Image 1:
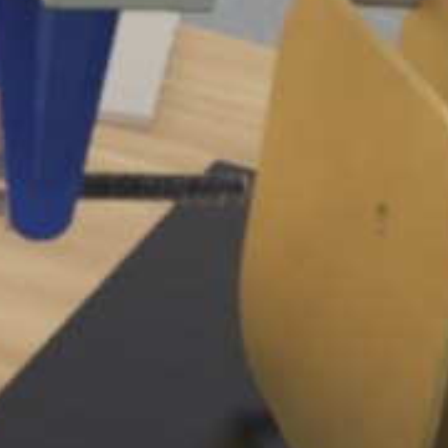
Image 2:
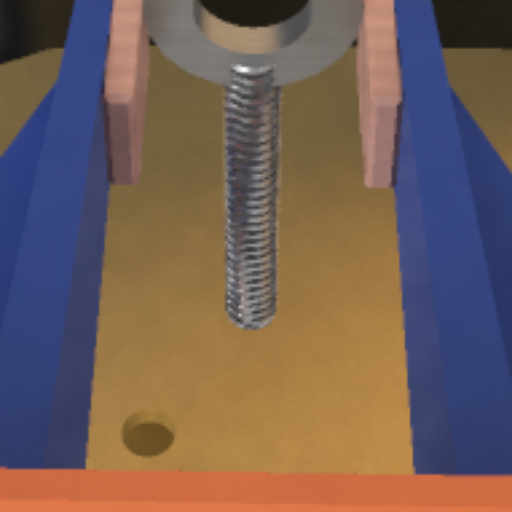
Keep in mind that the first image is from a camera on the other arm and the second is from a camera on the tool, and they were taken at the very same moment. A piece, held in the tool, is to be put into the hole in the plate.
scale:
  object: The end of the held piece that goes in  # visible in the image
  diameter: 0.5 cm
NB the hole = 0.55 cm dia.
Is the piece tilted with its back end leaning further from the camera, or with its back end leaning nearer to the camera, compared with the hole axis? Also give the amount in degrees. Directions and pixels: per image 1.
0°

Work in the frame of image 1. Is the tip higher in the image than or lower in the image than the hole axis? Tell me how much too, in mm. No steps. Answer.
Higher, 4.5 mm

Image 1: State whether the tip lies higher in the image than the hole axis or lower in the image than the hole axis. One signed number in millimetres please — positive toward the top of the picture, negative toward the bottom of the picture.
4.5

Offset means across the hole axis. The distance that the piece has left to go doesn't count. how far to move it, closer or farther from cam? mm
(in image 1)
closer, 9.4 mm

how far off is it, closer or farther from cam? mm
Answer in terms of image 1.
farther, 9.4 mm
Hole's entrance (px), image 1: (381, 219)
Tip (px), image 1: (243, 189)
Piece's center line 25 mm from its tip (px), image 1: (92, 186)
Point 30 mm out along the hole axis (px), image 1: (203, 217)
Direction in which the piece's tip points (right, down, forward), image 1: [0.94, 0.01, 0.35]
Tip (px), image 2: (250, 310)
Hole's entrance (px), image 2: (148, 432)
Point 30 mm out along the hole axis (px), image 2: (137, 243)
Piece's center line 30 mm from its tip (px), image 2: (252, 86)
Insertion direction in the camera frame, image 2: [0.01, 0.78, 0.62]
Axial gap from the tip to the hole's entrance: 20.4 mm
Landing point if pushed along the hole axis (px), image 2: (249, 433)
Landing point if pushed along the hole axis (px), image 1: (360, 191)
